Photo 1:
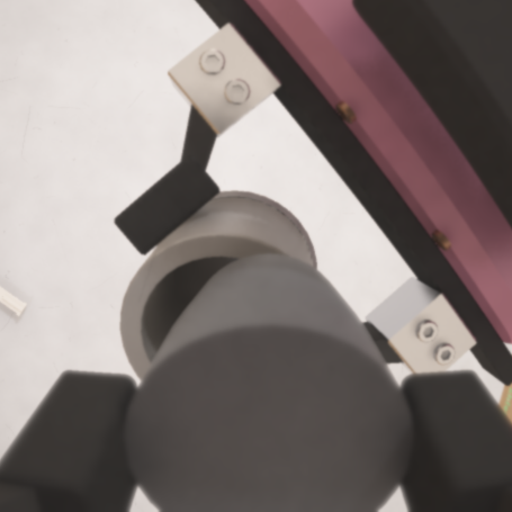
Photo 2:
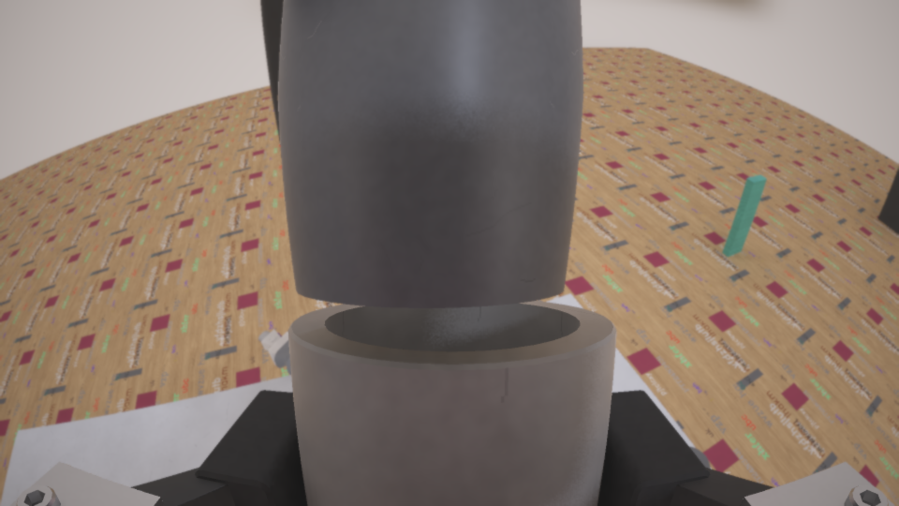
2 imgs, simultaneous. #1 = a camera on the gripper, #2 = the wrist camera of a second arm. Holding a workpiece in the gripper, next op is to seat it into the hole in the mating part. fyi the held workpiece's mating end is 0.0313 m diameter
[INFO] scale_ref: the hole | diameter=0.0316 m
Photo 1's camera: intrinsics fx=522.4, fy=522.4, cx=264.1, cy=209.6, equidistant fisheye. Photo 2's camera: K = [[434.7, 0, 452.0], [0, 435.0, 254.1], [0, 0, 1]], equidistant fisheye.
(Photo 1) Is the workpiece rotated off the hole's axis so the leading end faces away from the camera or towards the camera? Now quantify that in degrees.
0°
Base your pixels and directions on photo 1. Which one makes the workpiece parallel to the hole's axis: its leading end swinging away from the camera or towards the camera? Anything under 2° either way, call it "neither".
neither
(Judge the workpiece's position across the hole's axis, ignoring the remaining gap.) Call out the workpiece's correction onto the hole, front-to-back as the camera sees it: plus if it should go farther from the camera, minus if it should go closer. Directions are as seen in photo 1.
+5.2 mm
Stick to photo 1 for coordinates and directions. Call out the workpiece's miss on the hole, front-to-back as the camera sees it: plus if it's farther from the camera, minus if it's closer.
-5.2 mm
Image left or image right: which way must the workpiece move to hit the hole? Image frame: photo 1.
Image left
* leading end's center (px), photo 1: (268, 326)
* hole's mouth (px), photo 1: (222, 335)
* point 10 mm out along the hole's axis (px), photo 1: (217, 359)
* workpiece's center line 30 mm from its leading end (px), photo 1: (268, 421)
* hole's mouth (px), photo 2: (452, 318)
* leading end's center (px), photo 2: (430, 286)
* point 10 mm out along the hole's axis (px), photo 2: (452, 238)
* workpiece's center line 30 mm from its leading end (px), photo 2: (431, 12)
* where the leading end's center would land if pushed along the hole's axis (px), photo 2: (430, 335)
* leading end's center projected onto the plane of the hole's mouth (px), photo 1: (268, 315)
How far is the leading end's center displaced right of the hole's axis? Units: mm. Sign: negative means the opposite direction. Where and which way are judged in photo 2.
-2.5
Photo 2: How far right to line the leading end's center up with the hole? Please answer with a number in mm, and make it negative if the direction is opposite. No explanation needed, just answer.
2.5
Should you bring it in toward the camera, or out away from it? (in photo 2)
Out away from it
